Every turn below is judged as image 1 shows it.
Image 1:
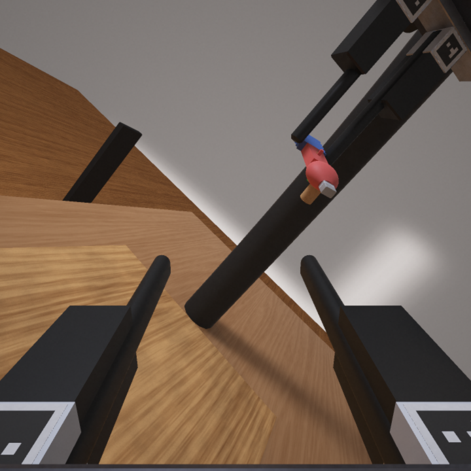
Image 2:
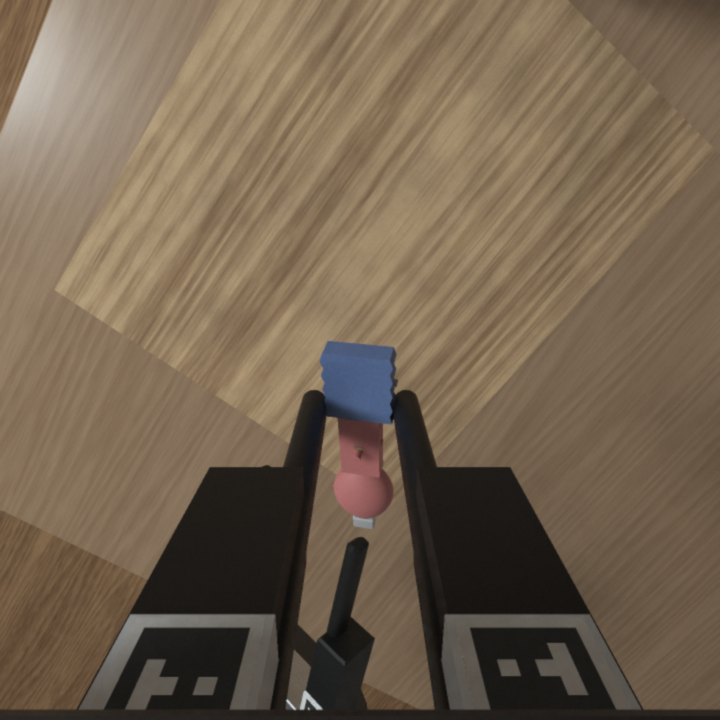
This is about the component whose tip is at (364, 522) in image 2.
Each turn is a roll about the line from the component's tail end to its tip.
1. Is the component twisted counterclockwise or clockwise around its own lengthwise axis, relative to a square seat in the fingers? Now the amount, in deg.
counterclockwise, 12°
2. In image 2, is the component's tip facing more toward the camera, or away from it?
away
